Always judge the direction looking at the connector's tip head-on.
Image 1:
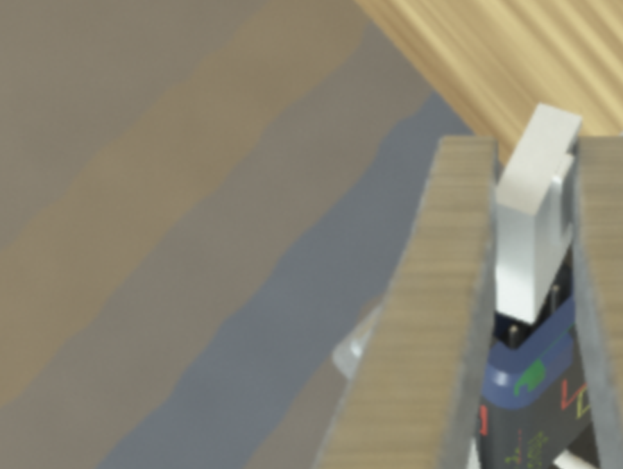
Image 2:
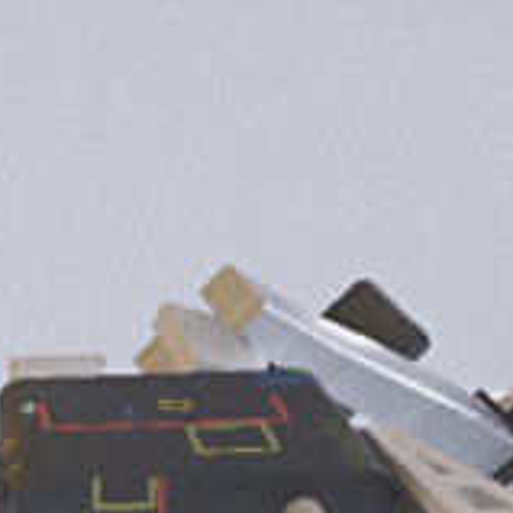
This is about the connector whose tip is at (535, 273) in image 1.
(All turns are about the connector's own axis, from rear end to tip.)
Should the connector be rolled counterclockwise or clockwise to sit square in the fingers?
clockwise

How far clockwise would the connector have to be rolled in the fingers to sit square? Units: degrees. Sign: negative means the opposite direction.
22

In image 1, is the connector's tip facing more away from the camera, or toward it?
away
